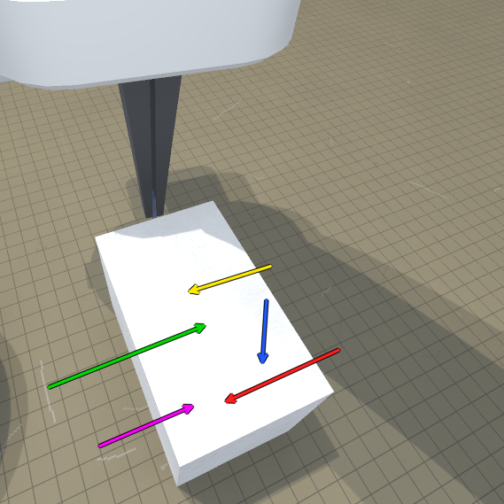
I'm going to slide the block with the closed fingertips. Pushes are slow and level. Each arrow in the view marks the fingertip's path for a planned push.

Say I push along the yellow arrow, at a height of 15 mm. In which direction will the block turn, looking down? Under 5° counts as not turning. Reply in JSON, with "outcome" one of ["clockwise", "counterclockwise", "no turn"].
{"outcome": "counterclockwise"}
